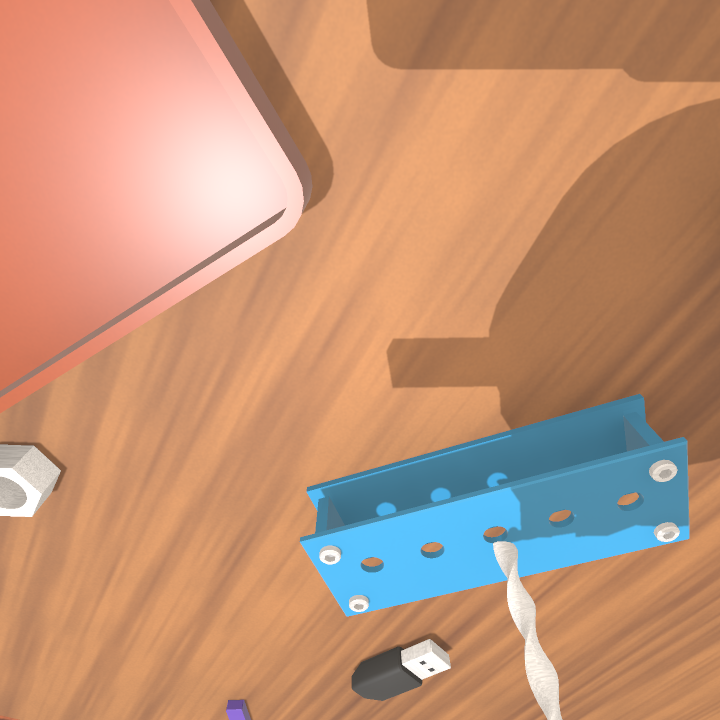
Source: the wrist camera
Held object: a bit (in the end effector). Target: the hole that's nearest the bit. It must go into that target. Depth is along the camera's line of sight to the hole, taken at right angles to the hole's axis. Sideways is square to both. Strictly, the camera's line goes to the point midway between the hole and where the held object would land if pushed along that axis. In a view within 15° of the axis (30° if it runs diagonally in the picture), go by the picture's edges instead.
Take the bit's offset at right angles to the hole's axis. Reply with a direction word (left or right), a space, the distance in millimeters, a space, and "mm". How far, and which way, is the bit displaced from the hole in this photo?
right 1.1 mm

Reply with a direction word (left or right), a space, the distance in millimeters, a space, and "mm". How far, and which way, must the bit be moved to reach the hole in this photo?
left 1.1 mm

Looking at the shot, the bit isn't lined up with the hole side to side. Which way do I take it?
Left

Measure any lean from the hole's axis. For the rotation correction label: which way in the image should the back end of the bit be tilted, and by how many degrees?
Right, 2.1°

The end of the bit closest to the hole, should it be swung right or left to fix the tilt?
It should be swung left.

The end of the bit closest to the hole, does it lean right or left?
It leans right.

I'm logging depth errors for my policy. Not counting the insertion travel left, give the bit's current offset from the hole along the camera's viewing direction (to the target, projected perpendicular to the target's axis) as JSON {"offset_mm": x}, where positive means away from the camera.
{"offset_mm": 1.0}

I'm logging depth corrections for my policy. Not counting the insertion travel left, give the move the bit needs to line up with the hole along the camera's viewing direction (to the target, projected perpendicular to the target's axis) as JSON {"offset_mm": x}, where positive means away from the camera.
{"offset_mm": -1.0}

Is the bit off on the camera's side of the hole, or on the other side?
the other side
